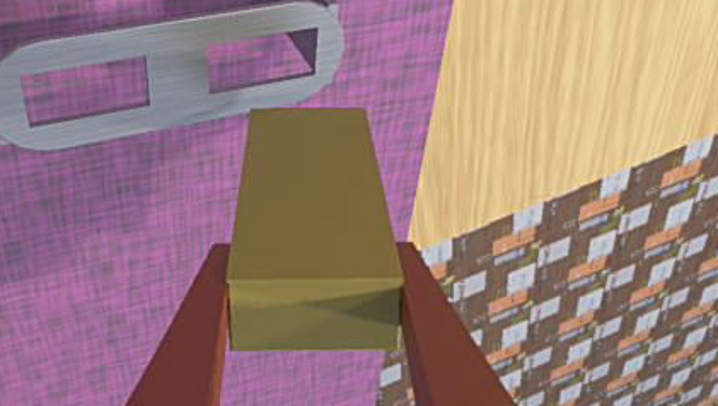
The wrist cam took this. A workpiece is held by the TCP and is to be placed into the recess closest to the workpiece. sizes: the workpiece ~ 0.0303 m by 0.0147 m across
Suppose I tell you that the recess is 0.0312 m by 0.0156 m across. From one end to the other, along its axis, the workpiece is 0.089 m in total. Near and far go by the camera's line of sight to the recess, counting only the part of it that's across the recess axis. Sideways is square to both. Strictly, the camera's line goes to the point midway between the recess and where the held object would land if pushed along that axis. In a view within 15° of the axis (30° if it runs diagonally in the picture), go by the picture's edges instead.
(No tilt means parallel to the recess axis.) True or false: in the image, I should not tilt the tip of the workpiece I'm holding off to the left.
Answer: False
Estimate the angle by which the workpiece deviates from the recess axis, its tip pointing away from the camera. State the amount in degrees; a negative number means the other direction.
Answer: 25.6
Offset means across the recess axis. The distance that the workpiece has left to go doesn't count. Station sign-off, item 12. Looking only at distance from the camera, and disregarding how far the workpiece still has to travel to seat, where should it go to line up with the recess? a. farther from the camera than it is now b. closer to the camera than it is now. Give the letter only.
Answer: b
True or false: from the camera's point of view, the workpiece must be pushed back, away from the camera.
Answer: False
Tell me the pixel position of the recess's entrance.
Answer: (263, 60)
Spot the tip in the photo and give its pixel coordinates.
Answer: (308, 132)
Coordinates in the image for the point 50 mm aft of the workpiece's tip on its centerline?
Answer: (311, 216)
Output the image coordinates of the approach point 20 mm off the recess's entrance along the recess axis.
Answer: (290, 101)
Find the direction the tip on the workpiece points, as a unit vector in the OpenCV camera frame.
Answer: [-0.01, -0.43, 0.90]
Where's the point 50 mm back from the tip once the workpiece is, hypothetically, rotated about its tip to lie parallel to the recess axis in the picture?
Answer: (391, 260)
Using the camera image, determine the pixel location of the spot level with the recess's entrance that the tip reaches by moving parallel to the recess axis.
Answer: (282, 93)
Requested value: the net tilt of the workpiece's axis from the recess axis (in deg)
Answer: 27.6 degrees
